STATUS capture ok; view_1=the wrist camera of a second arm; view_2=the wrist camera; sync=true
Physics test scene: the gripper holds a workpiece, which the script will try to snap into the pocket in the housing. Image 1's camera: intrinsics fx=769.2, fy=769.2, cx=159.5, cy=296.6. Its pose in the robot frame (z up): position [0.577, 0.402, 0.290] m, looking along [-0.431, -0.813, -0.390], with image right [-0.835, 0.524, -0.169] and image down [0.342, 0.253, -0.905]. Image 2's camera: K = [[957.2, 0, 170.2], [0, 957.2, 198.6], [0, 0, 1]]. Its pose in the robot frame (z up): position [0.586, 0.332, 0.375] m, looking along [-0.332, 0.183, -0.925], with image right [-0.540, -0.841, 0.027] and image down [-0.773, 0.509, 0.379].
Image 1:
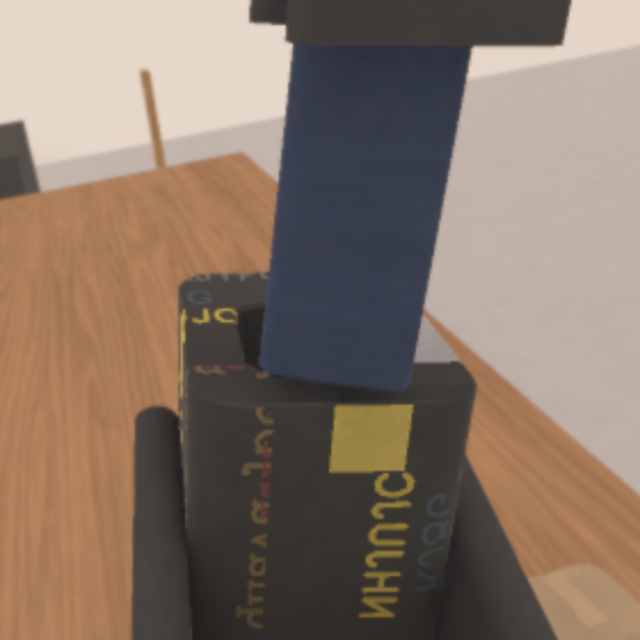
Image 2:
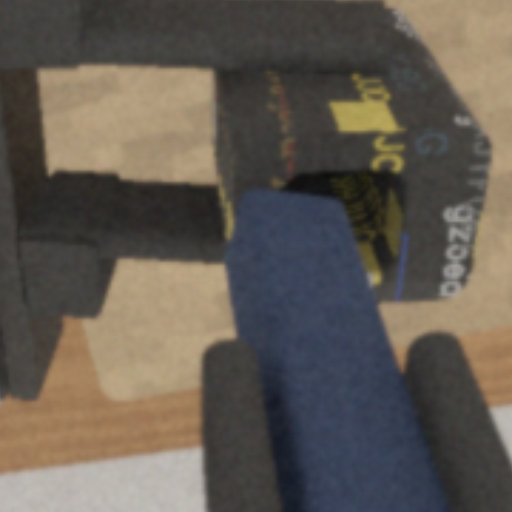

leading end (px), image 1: x=332, y=356
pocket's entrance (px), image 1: x=315, y=334
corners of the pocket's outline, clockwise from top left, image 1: x=232, y=305, x=370, y=302, x=415, y=369, x=249, y=372
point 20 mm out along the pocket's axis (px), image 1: x=328, y=170
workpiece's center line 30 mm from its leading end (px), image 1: x=373, y=68
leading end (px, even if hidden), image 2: x=282, y=233
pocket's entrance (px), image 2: x=340, y=225
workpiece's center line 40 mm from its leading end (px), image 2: x=336, y=448
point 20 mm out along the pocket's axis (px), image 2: x=369, y=310
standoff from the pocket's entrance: 1.7 mm
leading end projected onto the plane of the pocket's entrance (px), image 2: x=280, y=226
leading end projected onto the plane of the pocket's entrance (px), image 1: x=330, y=370
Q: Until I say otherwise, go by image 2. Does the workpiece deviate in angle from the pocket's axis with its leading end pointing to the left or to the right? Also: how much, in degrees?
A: 0°
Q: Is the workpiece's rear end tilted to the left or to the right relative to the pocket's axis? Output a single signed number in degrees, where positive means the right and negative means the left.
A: 0
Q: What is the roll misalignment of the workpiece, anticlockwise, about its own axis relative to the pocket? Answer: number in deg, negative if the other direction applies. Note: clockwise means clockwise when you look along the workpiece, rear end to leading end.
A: -12
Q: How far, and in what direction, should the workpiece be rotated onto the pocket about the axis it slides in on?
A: 12 degrees counterclockwise
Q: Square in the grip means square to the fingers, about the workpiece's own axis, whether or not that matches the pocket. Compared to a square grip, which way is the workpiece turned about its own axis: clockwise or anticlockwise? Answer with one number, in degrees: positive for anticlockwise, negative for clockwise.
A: -12
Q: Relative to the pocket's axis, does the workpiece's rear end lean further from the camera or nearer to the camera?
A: further
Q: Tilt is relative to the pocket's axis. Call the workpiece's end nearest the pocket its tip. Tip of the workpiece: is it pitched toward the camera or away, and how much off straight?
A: Toward, 3°
